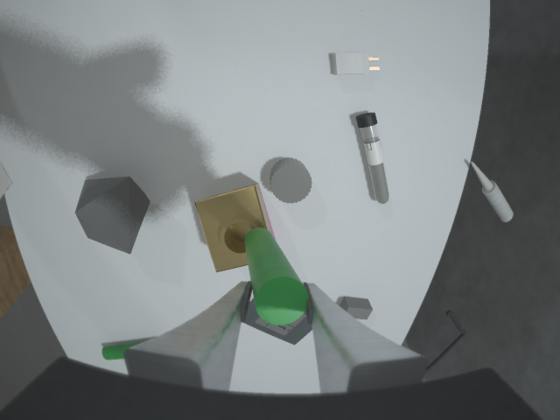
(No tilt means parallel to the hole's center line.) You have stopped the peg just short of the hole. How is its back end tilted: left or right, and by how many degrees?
Right, 9°
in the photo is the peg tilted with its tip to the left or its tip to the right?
left
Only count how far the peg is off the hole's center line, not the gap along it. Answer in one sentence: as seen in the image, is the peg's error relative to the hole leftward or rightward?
Its error is rightward.
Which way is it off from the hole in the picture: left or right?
Right
